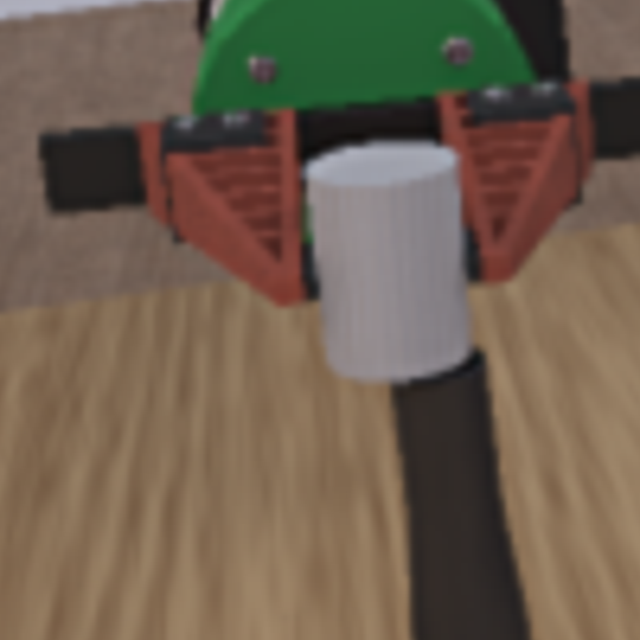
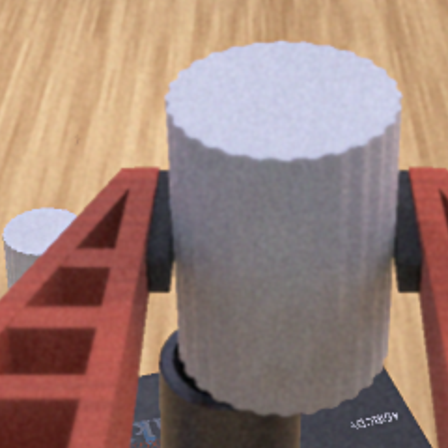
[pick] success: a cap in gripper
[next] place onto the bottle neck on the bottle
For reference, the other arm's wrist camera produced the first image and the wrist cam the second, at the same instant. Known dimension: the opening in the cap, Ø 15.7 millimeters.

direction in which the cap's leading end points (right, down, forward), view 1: [0.06, 0.94, 0.33]
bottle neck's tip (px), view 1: [436, 360]
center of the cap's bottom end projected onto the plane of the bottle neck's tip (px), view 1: [401, 366]
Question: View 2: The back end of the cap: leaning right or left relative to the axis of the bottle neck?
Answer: left
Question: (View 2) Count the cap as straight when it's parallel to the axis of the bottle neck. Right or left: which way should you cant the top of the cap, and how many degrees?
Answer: Right, 2 degrees
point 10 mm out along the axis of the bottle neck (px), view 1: [428, 296]
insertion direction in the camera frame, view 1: [0.09, 0.93, 0.34]
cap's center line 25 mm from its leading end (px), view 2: [283, 128]
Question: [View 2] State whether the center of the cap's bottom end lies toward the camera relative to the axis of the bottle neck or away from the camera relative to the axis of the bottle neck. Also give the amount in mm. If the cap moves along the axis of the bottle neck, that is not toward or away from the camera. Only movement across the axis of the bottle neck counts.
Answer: away, 0.2 mm
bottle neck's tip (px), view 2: [231, 356]
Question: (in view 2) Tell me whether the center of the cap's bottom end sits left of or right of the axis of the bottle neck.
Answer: right
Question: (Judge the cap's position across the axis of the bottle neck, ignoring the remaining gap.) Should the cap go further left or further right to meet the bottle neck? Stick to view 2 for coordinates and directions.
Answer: left
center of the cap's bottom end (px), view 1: [399, 352]
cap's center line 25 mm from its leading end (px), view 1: [383, 187]
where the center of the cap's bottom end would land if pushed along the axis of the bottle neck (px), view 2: [282, 356]
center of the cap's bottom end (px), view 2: [283, 340]
